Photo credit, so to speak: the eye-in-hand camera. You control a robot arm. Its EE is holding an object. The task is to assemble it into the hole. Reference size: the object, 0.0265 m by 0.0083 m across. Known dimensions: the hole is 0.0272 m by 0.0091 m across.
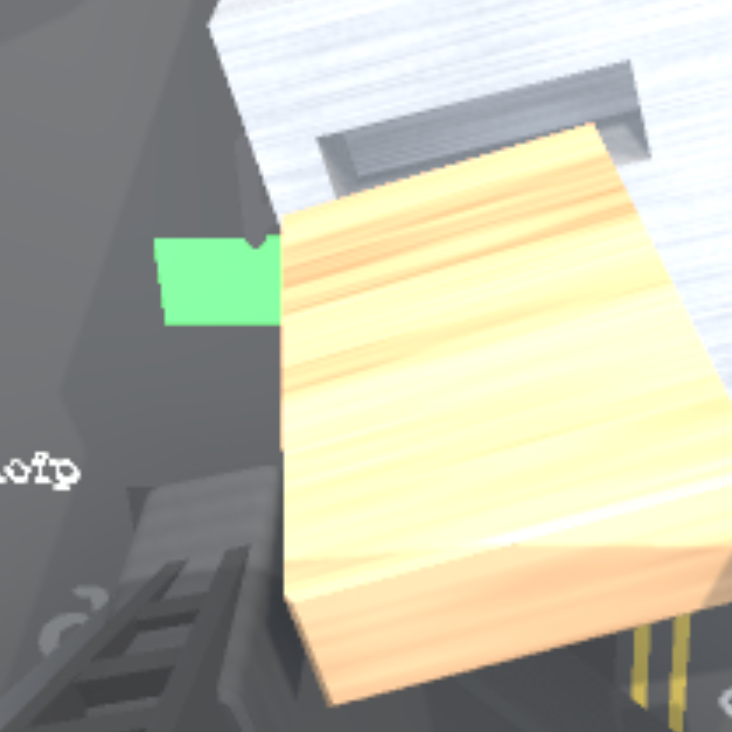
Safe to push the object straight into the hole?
Not yet. Tilt the object's back end 7.3° left and 4.5° away from the camera, pivoting on its tip. Move the object 2.4 mm right and 3.1 mm toward the camera. Then slide it straight in.
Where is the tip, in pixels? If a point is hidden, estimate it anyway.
(448, 213)
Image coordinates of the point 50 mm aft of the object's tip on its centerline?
(526, 546)
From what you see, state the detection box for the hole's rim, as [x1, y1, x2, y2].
[315, 59, 651, 229]
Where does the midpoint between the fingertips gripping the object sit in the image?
(522, 472)
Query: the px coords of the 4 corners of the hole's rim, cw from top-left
(315, 137), (630, 59), (651, 158), (346, 229)
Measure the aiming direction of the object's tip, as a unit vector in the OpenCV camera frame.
[-0.04, -0.51, 0.86]
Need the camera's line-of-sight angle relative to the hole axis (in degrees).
24.0°
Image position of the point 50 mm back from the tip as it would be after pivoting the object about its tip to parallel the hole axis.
(411, 595)
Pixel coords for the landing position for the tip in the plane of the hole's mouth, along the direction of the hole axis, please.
(452, 179)
